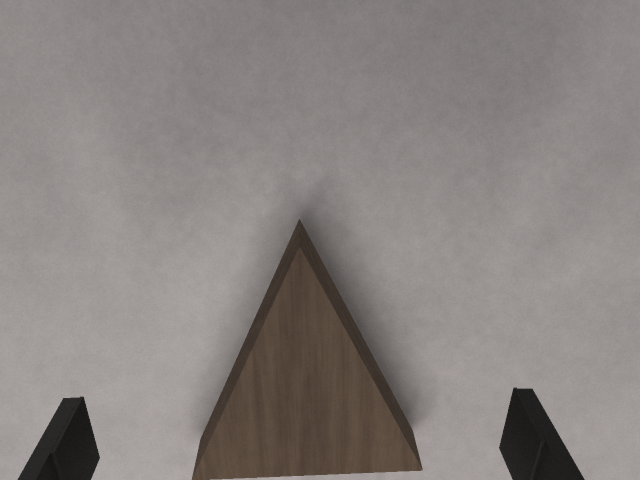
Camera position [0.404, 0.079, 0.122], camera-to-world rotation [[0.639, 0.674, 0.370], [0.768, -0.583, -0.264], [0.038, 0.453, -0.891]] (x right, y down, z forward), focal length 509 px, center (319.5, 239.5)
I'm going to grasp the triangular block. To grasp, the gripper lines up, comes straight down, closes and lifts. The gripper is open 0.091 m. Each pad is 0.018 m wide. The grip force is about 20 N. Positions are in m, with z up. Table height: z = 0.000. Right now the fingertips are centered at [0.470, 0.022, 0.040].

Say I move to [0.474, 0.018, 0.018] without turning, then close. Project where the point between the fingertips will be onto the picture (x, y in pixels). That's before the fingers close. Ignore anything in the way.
[296, 374]

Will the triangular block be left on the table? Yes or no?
Yes
